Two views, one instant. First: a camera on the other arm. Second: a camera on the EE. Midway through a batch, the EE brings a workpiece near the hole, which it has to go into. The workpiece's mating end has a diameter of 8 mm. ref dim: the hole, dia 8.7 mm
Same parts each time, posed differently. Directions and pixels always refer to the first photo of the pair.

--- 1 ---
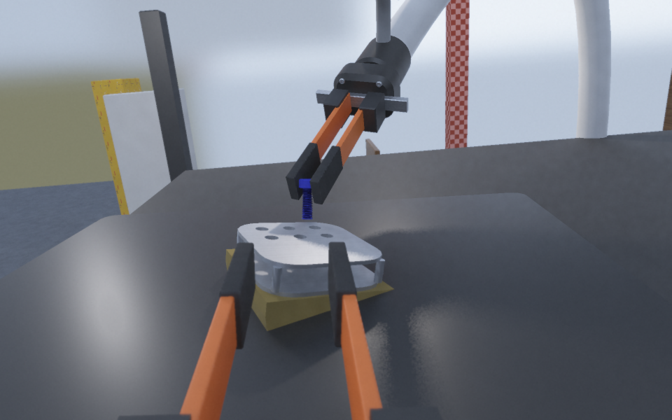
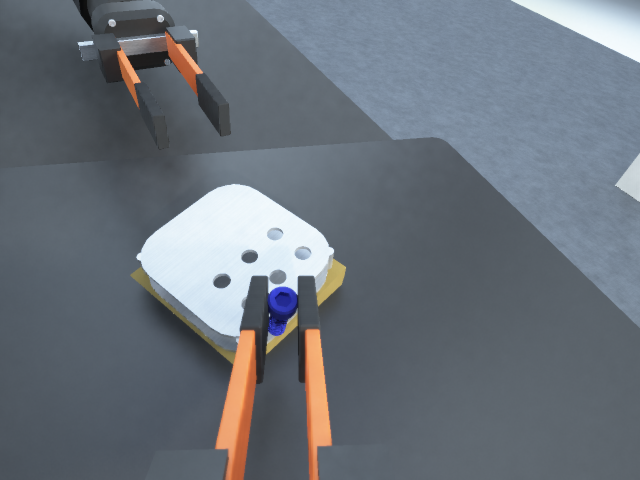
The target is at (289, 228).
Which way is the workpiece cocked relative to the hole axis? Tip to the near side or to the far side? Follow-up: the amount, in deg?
7 deg to the near side

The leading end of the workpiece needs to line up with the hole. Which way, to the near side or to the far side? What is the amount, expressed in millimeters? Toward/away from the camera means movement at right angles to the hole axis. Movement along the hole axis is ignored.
25.3 mm to the near side

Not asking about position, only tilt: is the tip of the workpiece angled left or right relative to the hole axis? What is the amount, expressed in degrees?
5 deg right
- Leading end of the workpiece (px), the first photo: (307, 218)
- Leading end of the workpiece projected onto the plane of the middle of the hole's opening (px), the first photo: (307, 220)
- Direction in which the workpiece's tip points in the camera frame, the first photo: [-0.01, 0.99, 0.10]

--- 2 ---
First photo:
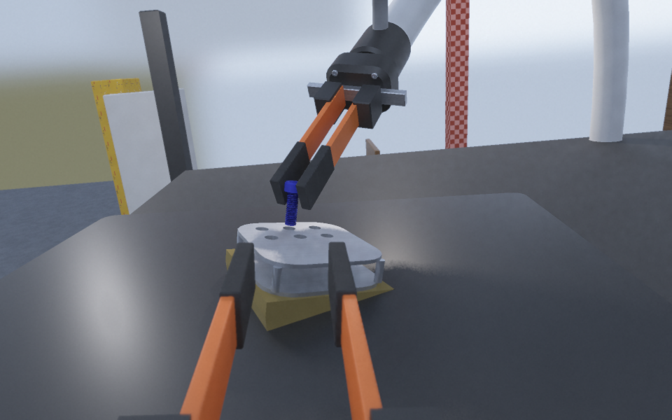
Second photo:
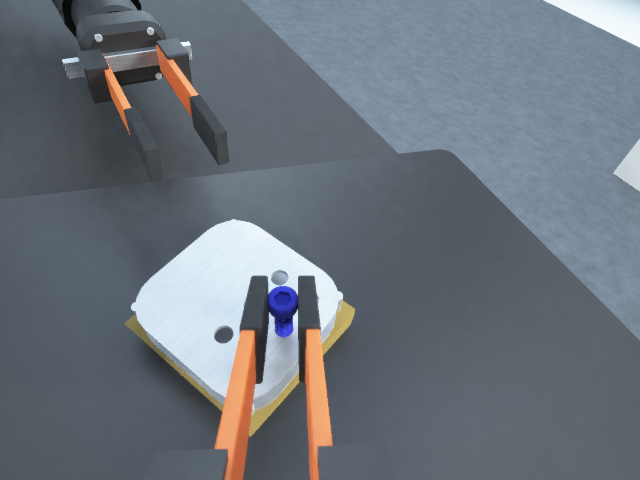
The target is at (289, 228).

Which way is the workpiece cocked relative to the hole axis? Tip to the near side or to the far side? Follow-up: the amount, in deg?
0 deg

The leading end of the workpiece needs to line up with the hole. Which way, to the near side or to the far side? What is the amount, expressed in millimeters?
1.4 mm to the near side

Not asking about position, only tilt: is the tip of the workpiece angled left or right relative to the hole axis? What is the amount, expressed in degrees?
0 deg
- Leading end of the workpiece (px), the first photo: (290, 224)
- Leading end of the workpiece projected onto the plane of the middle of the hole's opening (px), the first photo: (290, 227)
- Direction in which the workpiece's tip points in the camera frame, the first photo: [-0.11, 0.97, 0.21]

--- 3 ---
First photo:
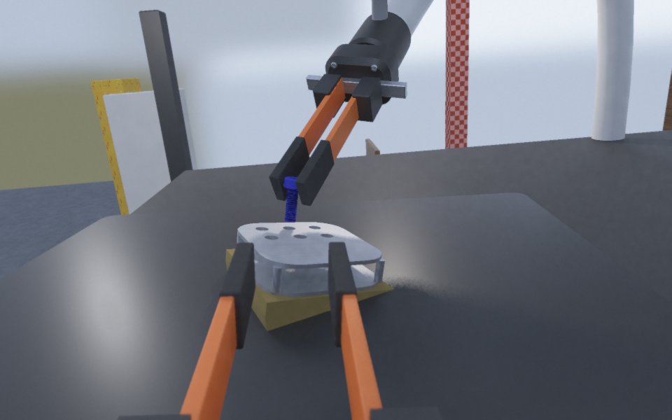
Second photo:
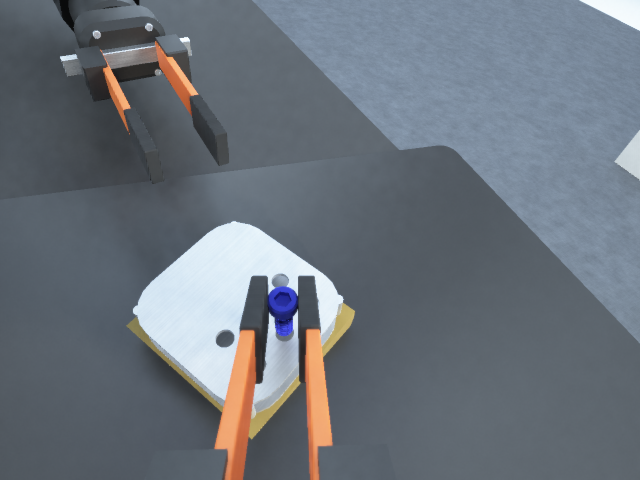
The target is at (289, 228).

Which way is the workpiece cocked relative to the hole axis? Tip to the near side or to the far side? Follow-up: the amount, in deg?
0 deg

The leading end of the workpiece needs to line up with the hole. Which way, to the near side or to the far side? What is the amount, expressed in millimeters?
0.0 mm

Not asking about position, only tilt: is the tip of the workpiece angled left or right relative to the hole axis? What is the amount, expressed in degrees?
0 deg
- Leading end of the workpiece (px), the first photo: (290, 220)
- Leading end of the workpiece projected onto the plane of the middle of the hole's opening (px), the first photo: (289, 228)
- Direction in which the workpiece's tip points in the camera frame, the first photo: [-0.11, 0.97, 0.21]

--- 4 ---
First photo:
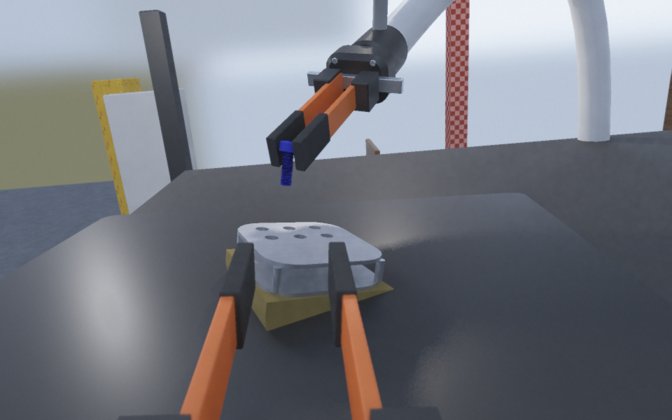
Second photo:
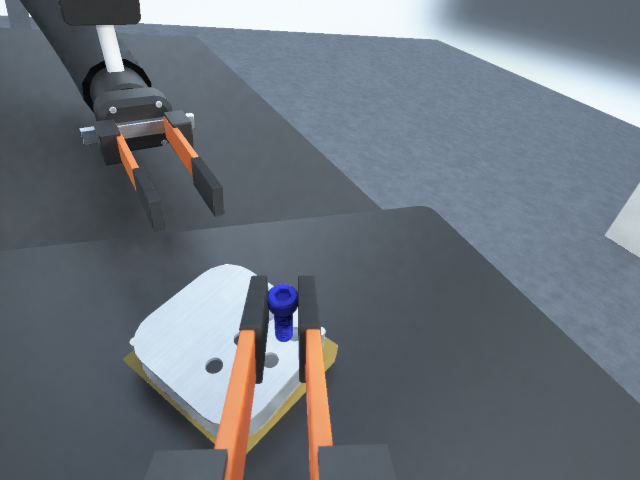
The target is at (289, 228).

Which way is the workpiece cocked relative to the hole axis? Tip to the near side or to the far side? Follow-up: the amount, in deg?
0 deg

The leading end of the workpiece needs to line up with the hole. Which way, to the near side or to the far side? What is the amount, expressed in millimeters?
6.6 mm to the near side

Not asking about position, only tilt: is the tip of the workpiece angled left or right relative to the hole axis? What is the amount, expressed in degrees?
0 deg
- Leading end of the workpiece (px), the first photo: (285, 185)
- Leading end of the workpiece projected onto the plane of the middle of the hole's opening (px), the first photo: (282, 225)
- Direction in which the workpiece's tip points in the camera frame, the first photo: [-0.11, 0.97, 0.21]

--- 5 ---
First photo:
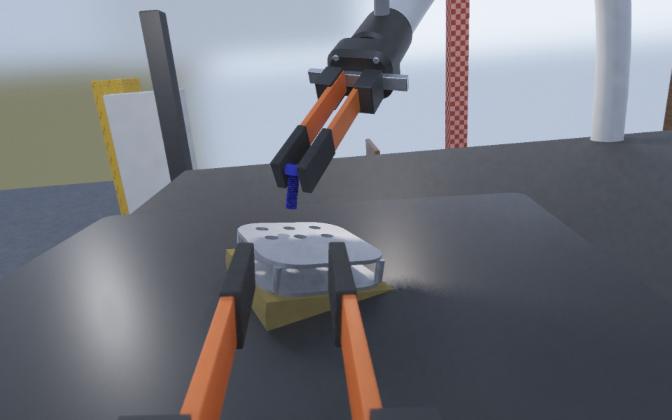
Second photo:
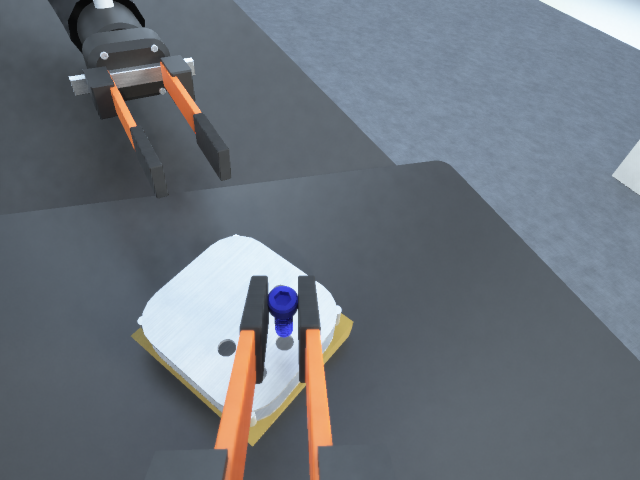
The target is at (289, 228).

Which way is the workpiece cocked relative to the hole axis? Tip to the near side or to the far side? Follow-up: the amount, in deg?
0 deg

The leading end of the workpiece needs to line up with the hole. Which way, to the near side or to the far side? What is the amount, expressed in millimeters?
0.0 mm

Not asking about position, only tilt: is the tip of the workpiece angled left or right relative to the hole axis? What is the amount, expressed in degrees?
0 deg
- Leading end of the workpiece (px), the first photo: (291, 208)
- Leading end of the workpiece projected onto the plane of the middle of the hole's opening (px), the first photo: (289, 228)
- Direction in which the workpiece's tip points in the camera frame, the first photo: [-0.11, 0.97, 0.21]

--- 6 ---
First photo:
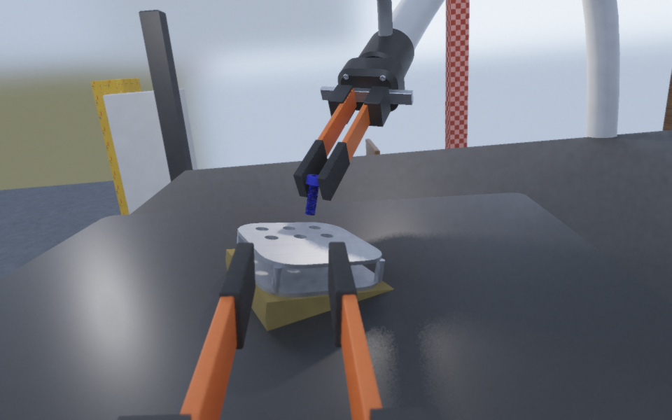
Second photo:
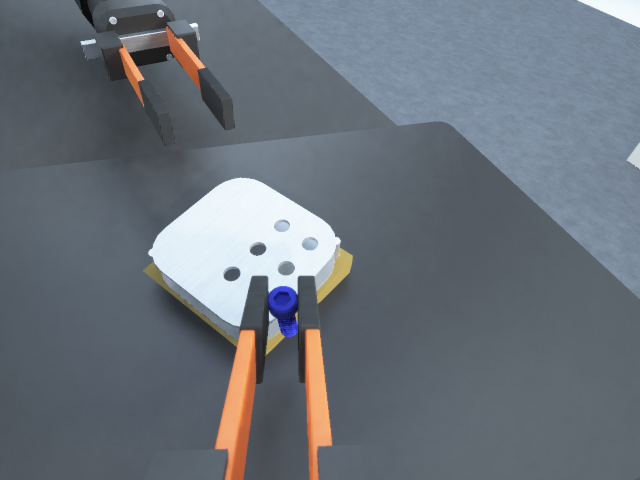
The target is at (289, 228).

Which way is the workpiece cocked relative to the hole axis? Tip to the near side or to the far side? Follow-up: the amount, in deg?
1 deg to the far side

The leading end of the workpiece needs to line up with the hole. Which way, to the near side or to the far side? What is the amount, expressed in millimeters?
31.8 mm to the near side

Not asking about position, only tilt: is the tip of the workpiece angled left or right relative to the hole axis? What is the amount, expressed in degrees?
2 deg left
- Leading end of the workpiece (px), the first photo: (309, 214)
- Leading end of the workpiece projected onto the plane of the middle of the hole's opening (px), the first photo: (309, 218)
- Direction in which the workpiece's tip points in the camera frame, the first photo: [-0.15, 0.96, 0.23]
